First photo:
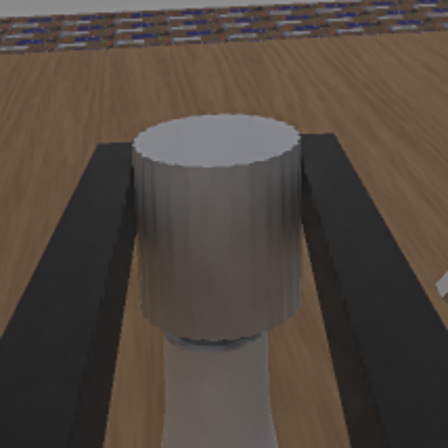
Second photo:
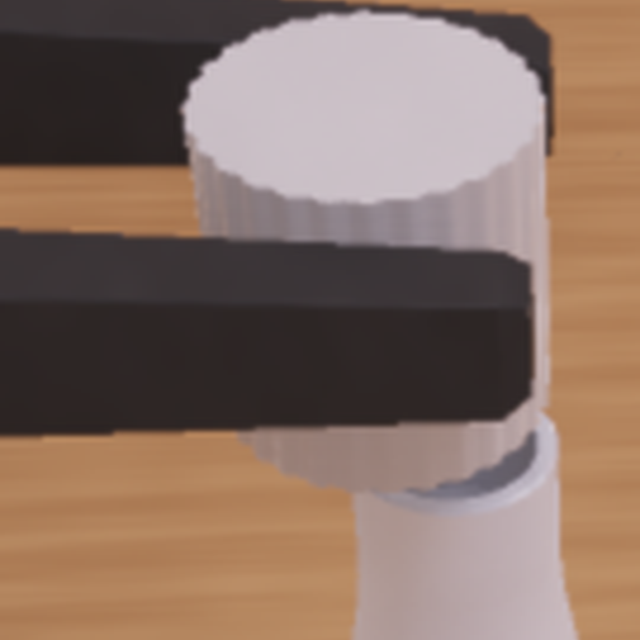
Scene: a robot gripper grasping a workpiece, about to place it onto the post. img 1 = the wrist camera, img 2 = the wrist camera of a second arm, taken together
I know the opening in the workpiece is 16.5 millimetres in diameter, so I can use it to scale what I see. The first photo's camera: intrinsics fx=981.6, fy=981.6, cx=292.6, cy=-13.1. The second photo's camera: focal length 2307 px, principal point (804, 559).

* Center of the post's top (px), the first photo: (215, 323)
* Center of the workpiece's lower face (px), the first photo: (222, 298)
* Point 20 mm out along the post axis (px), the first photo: (210, 186)
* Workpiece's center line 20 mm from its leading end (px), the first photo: (217, 156)
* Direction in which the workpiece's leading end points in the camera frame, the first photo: [0.02, 0.99, 0.17]
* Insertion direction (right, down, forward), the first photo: [0.02, 0.99, 0.17]
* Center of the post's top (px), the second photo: (453, 444)
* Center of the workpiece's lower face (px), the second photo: (388, 388)
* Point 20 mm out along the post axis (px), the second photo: (440, 205)
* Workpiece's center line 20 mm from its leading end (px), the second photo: (368, 136)
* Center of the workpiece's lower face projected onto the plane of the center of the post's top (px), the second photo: (393, 452)
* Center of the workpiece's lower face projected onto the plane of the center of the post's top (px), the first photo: (223, 338)
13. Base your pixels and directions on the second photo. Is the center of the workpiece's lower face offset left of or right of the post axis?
Left
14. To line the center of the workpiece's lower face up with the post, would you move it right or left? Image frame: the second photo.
Right
